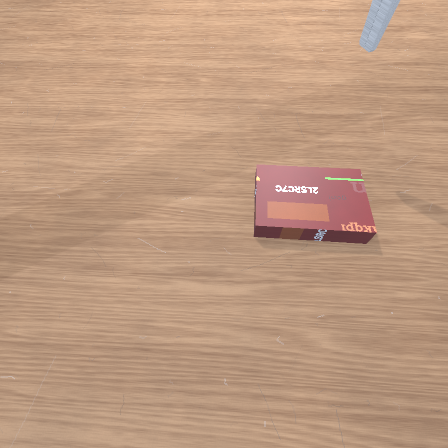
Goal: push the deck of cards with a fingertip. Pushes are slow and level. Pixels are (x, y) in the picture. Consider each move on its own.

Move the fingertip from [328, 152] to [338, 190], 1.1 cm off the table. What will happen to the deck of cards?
It slides, and turns clockwise by about 20° (seen from above).

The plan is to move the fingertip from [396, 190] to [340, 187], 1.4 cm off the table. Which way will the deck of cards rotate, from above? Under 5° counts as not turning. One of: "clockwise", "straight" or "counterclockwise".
counterclockwise

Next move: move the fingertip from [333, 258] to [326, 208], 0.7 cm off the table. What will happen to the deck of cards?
It slides, and turns counterclockwise by about 25° (seen from above).

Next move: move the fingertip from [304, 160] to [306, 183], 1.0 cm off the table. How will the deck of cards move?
It slides along with almost no turn.

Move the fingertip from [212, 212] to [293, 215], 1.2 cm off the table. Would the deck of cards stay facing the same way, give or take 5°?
No.

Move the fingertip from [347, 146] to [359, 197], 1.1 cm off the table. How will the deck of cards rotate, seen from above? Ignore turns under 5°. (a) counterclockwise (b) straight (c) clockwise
c

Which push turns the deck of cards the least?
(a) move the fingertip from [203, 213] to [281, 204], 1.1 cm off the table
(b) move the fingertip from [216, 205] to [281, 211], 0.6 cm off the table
(a)

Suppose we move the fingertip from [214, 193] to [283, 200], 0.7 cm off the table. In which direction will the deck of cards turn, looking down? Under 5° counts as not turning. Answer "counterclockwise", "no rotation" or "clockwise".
no rotation

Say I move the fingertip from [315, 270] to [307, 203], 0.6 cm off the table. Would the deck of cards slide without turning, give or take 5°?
Yes

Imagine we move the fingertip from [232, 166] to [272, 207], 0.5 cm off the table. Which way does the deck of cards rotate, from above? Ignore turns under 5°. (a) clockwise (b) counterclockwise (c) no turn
b

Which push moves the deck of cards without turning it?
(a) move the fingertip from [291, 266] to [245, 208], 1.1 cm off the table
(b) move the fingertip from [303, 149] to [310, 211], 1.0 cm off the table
(b)
